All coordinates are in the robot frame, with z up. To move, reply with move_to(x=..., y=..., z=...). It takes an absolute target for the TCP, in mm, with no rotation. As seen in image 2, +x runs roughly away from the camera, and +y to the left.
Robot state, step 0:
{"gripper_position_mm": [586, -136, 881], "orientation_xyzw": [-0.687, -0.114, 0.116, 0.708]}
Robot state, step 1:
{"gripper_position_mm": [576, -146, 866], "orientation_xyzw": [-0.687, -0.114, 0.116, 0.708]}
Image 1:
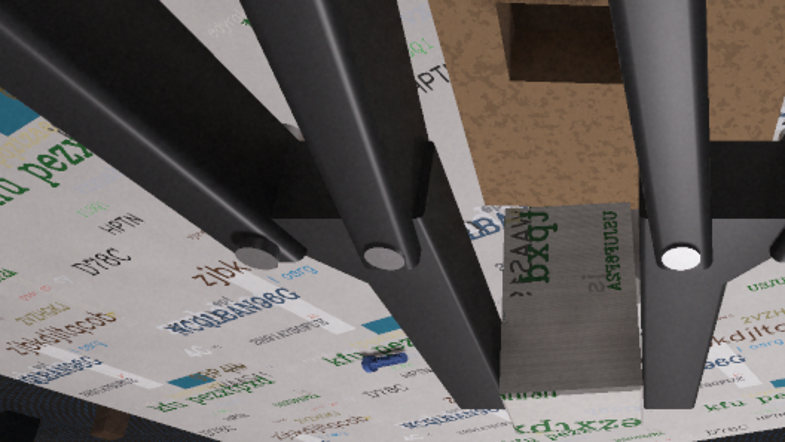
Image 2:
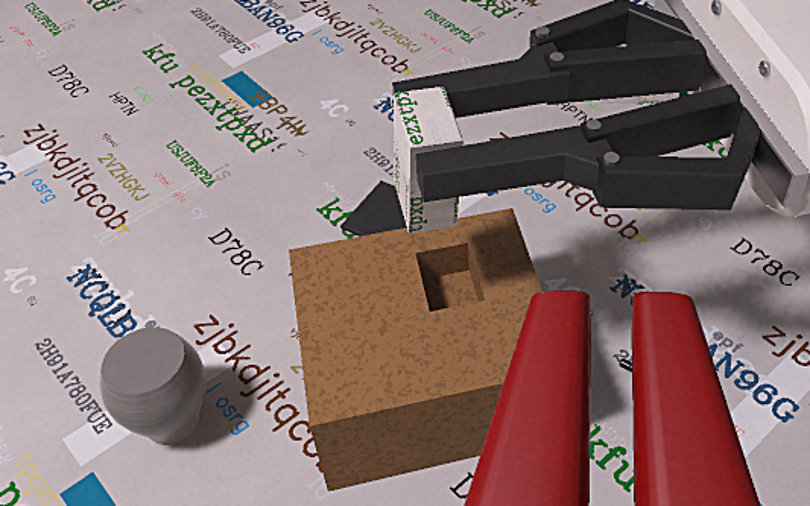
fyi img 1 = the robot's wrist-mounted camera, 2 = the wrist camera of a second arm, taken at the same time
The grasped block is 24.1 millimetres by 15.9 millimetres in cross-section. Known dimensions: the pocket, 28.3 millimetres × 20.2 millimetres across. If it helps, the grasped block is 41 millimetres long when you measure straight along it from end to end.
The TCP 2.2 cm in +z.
move_to(x=576, y=-146, z=888)
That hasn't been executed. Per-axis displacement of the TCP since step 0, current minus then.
[-10, -10, -15]
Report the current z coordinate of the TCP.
866
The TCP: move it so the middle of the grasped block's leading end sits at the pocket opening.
move_to(x=580, y=-152, z=824)
